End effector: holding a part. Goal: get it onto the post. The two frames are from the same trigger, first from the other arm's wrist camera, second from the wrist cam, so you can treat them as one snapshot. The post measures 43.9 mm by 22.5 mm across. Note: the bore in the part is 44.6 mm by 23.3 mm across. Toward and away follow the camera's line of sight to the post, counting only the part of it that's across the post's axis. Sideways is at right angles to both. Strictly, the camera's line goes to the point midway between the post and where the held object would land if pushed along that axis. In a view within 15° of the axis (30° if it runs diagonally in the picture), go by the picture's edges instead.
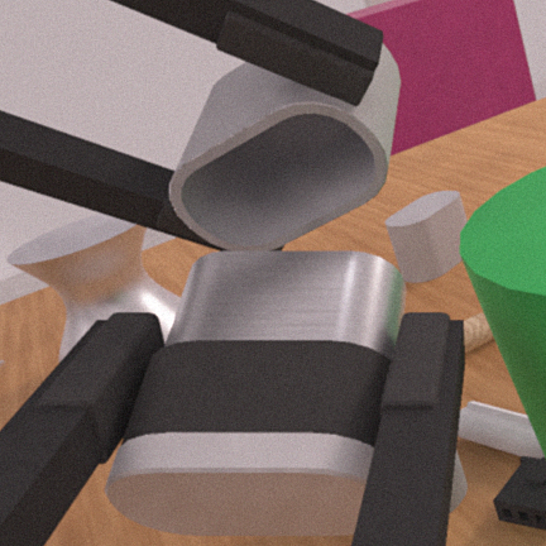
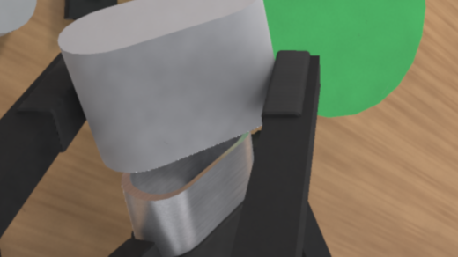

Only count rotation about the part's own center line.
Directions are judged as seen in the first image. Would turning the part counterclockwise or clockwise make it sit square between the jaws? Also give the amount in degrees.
30° counterclockwise
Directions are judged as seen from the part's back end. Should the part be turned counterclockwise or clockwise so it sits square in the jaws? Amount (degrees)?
30° clockwise
